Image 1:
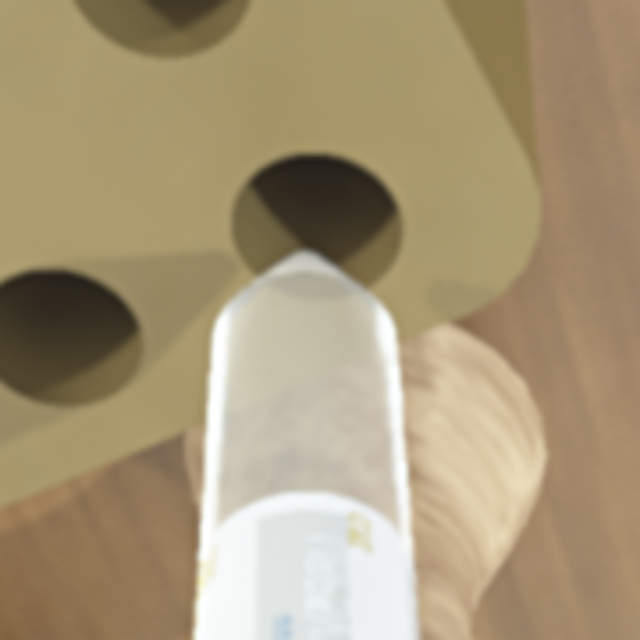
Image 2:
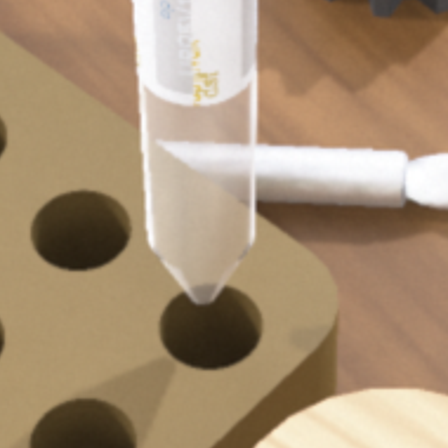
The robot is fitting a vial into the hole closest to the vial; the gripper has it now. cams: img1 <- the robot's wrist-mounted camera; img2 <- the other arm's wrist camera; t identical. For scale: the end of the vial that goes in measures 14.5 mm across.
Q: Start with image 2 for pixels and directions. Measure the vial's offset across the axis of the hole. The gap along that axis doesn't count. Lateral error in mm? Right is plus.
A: -0.8 mm
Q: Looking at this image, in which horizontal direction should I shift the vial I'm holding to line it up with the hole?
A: To the right.
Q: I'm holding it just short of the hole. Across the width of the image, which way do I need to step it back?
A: To the right.
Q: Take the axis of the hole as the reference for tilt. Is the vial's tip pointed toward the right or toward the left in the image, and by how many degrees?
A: Toward the left, 2°
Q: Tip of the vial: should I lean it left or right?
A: Right.
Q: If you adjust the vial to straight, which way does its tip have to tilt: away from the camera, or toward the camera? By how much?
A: Away from the camera, 4 degrees
